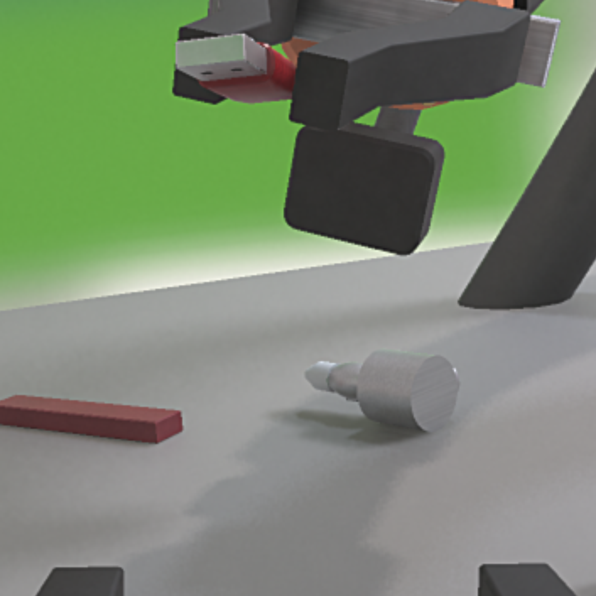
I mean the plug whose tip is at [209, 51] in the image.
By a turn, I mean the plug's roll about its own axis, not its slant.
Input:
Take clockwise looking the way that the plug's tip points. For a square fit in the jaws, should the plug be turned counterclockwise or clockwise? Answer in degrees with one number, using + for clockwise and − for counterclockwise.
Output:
-17.4

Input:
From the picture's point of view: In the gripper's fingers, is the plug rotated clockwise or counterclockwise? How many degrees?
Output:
Counterclockwise, 17.4 degrees

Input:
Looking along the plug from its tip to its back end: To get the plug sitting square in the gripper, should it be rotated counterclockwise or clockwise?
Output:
Clockwise
